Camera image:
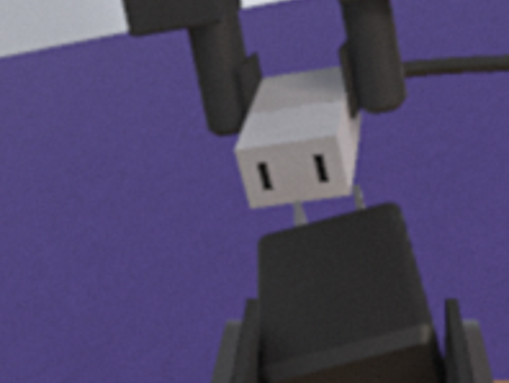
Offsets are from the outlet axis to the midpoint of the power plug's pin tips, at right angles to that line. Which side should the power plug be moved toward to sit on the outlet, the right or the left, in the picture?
left
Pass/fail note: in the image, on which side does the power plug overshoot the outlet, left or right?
Right
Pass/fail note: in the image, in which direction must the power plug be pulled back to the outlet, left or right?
Left
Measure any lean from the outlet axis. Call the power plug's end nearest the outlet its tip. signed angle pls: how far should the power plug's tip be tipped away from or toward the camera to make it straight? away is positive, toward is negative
-4°
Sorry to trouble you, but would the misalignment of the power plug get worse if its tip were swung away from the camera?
Yes
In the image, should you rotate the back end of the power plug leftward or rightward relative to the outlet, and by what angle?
Leftward, 9°
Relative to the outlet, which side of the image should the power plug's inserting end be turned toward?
Right
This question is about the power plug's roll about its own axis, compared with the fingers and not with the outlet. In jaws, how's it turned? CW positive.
-14°
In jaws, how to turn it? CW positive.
+14°
